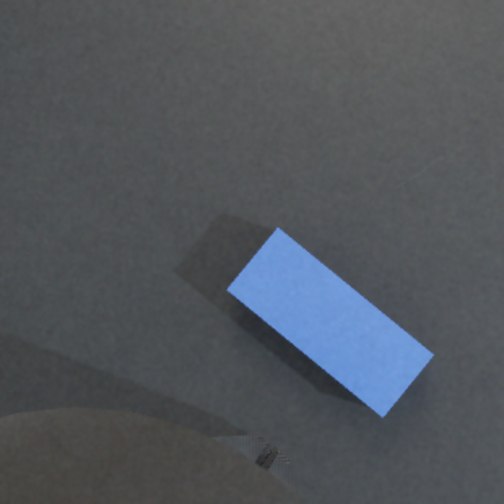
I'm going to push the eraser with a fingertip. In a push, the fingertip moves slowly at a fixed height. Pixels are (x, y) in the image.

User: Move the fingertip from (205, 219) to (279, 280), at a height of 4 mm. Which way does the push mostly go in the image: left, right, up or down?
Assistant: right

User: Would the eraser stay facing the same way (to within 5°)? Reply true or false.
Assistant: true
